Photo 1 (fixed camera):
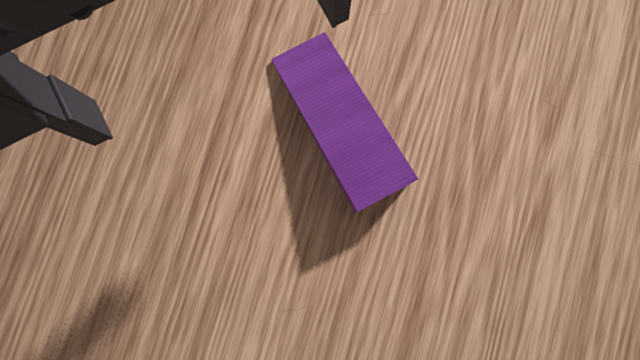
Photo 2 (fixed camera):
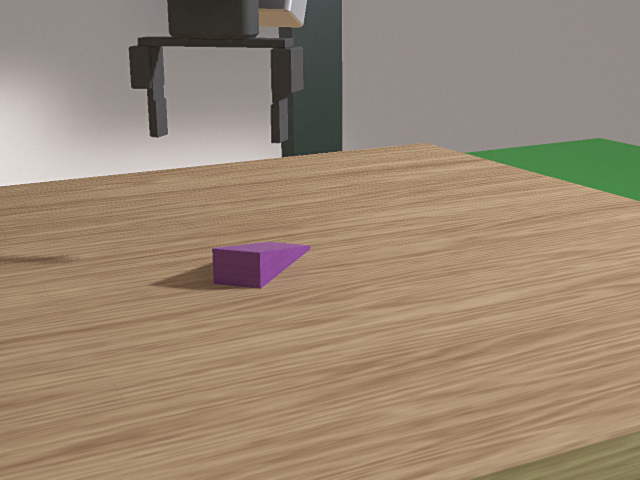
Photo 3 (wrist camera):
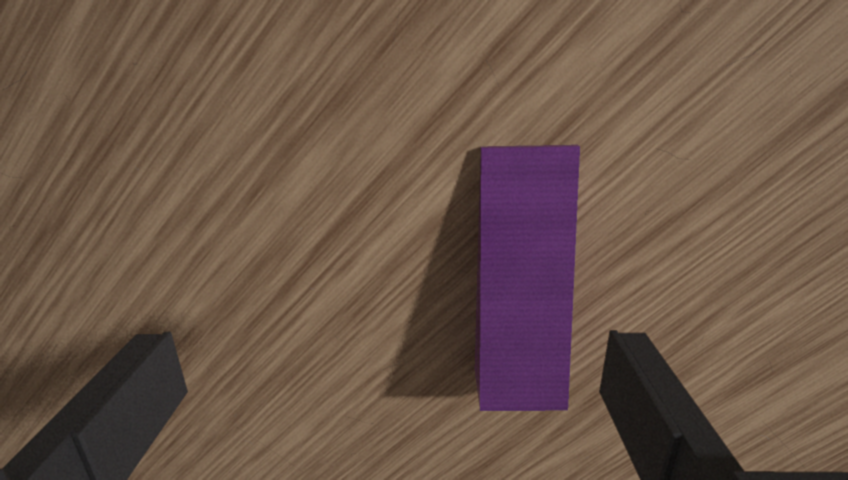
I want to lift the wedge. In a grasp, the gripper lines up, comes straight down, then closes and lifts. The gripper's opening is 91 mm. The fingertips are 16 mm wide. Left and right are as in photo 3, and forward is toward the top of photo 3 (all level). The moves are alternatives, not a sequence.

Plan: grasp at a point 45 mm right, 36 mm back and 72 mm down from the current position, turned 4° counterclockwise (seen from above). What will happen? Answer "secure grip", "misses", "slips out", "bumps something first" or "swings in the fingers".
secure grip

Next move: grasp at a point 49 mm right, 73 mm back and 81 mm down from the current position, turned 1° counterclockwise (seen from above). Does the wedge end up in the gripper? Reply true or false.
true

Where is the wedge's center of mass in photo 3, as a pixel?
(522, 308)
